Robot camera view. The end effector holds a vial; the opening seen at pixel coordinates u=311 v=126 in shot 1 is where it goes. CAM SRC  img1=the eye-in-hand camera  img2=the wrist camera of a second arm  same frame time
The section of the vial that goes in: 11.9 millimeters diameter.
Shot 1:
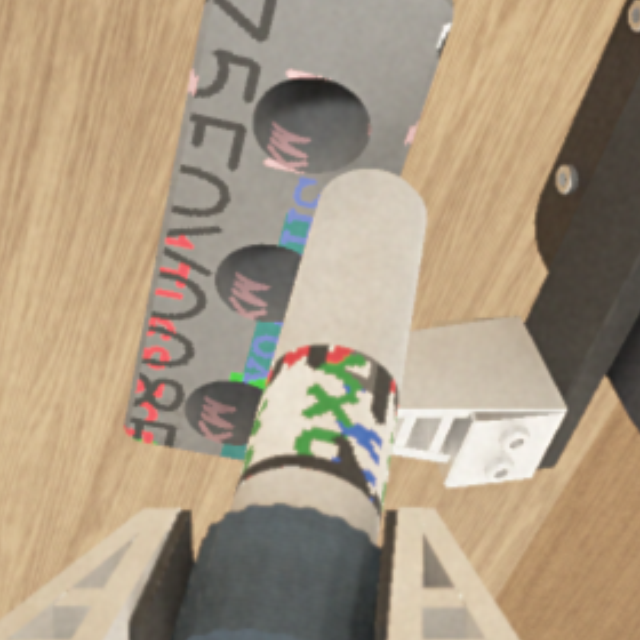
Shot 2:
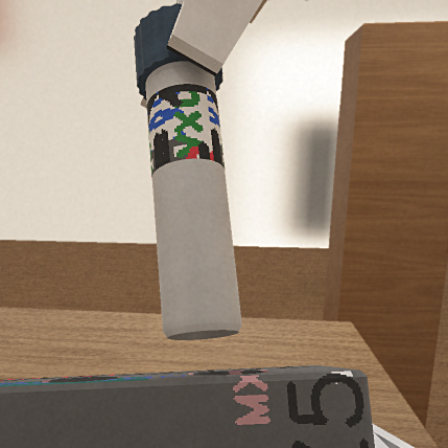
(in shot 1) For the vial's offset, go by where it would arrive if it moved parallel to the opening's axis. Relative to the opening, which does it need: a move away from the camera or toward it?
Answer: toward
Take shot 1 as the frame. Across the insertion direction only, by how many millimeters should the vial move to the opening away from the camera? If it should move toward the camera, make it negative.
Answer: -5.7 mm
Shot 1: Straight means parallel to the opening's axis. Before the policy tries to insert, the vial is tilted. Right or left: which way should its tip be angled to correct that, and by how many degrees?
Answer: Left, 5.6 degrees
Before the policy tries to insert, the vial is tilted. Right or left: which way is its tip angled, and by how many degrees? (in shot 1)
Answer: Right, 5.6 degrees
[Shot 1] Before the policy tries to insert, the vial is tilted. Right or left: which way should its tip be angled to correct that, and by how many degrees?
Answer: Left, 5.6 degrees
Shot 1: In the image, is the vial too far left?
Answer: No
